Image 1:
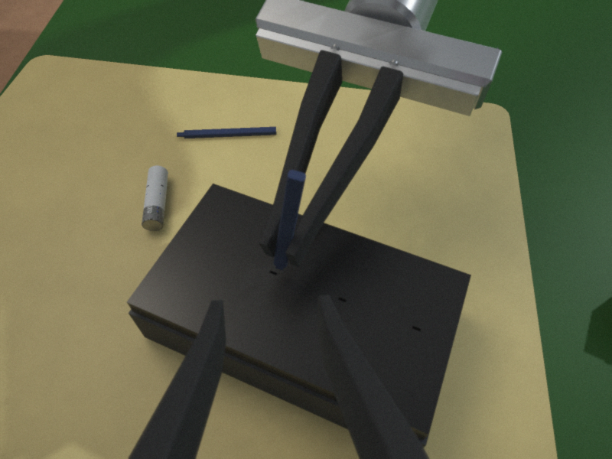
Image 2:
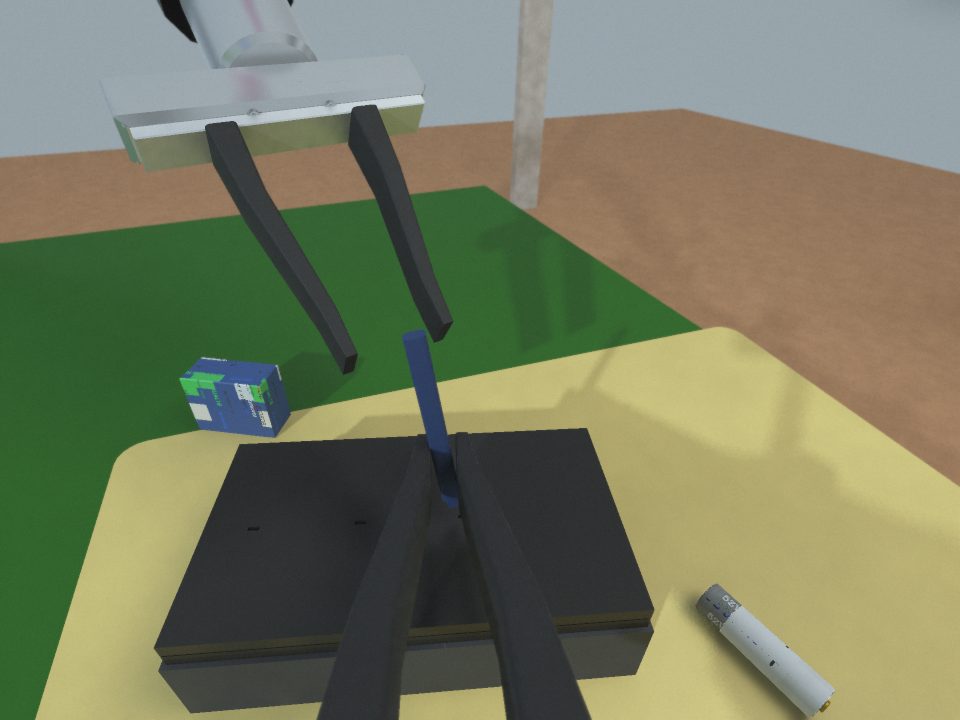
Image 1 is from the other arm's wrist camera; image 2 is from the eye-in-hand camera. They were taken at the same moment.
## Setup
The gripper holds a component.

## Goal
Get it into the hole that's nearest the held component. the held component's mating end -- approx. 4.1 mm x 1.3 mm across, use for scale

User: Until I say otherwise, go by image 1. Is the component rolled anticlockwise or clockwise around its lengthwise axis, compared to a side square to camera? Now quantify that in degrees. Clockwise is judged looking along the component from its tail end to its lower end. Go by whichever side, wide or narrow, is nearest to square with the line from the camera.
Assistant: Hard to tell from this view: somewhere between 12° clockwise and 25° anticlockwise. A closer look or another angle would help.
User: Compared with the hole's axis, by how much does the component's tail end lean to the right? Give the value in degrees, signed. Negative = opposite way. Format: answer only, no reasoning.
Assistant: 7
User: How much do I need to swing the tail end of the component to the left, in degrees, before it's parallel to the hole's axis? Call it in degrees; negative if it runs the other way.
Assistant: 7
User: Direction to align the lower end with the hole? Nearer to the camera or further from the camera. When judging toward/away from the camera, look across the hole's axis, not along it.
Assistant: further
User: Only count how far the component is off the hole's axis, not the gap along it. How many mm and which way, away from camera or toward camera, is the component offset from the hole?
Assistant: 1.7 mm toward the camera.
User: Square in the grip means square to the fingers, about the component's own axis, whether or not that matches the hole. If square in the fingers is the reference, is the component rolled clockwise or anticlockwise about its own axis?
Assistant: anticlockwise
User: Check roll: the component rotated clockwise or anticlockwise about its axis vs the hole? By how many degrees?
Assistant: 10° anticlockwise
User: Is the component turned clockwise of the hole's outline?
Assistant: No.
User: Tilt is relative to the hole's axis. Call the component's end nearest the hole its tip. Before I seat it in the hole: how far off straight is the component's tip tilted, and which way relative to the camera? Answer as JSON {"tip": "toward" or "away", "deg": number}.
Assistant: {"tip": "away", "deg": 4}
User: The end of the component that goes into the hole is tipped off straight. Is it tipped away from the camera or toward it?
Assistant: away
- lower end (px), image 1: x=279, y=268
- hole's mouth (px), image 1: x=273, y=272
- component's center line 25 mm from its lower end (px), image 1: x=283, y=245
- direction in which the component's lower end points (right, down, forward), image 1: [-0.13, 0.53, 0.84]
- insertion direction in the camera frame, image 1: [-0.01, 0.58, 0.82]
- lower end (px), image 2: x=453, y=506
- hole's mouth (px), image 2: x=463, y=516
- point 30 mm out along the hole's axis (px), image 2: x=463, y=464
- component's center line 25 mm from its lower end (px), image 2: x=443, y=462
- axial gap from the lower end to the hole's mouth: 6.9 mm
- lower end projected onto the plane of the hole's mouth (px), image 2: x=453, y=517
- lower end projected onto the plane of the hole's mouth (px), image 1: x=279, y=274
